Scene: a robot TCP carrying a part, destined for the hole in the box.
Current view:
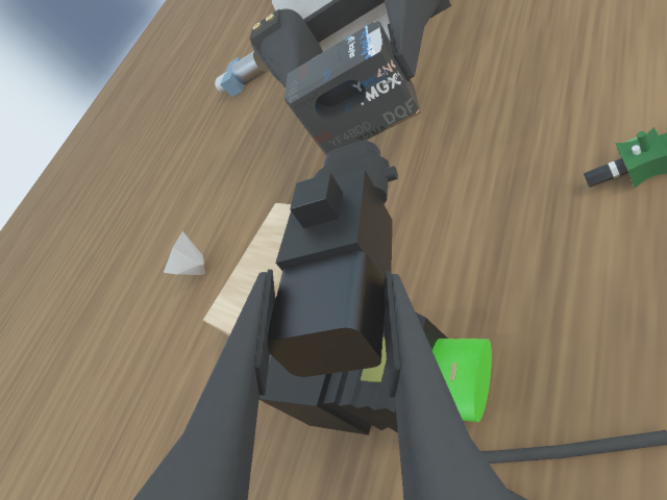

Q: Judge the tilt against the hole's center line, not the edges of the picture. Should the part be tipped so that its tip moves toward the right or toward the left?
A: Its tip should move toward the left.
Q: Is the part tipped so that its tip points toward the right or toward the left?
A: Its tip points toward the right.
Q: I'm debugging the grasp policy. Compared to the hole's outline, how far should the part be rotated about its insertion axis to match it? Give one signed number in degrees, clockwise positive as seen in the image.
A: -5.1°
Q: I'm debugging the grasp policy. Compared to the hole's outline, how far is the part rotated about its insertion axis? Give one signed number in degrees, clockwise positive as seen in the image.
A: 5.1°
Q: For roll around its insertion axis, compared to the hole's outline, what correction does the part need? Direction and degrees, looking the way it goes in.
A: Counterclockwise 5.1°
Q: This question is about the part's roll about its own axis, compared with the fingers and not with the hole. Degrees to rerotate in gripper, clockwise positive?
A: +27.4°
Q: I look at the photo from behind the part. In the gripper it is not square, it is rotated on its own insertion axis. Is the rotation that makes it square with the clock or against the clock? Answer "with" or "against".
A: with
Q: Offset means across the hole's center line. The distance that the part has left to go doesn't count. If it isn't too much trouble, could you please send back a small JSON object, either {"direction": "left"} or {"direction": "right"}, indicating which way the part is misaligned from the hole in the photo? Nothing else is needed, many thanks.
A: {"direction": "right"}
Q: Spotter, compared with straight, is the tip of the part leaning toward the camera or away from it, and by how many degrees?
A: Toward the camera, 2.1°
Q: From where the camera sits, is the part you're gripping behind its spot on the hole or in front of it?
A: Behind
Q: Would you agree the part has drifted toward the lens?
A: No
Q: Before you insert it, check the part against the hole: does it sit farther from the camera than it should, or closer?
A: Farther
